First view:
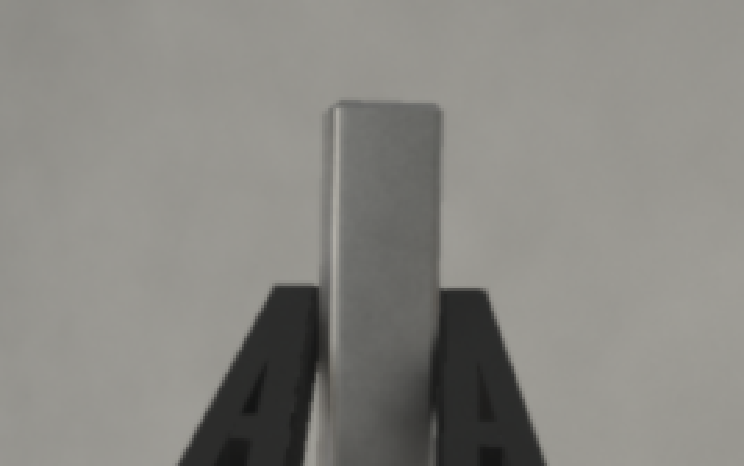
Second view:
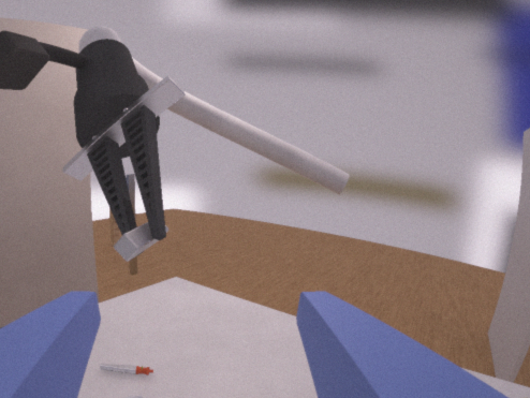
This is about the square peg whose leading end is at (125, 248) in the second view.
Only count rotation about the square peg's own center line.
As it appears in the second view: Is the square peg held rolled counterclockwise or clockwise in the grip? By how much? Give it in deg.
11.7 degrees counterclockwise
